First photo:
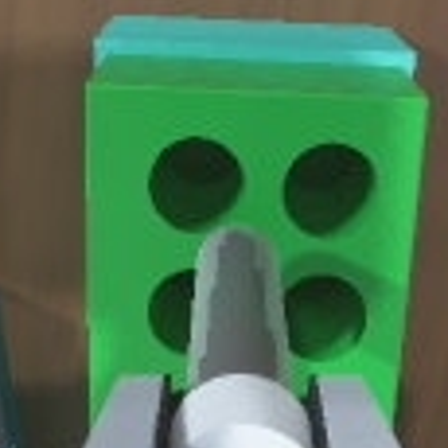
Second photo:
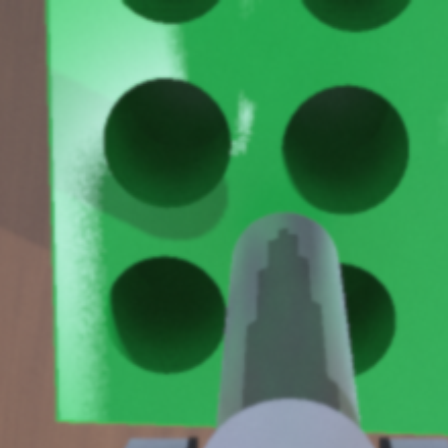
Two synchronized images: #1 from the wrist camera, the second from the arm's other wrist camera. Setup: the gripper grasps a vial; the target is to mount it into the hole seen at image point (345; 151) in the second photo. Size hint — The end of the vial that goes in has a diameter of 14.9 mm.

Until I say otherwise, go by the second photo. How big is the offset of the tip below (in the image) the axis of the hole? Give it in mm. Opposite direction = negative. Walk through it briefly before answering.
Tip at (284, 263), hole at (345, 151)
Gap along the axis ≈ 9.6 mm
Pushed straight in, it lands at (284, 245)
Its miss has a component of 93.8 px toward the bottom of the picture
Scale that way ≈ 6.93 px/mm
Offset = 93.8 / 6.93 = 13.5 mm
=> 13.5
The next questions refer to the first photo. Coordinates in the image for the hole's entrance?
(193, 313)
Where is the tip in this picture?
(237, 261)
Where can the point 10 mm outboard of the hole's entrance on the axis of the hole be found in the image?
(191, 331)
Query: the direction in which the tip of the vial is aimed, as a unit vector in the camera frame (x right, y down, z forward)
[-0.01, -0.44, 0.90]
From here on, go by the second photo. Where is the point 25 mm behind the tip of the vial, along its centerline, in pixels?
(286, 318)
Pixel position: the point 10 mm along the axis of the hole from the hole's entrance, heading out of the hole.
(348, 166)
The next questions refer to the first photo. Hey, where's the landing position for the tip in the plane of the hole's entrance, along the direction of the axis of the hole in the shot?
(237, 247)
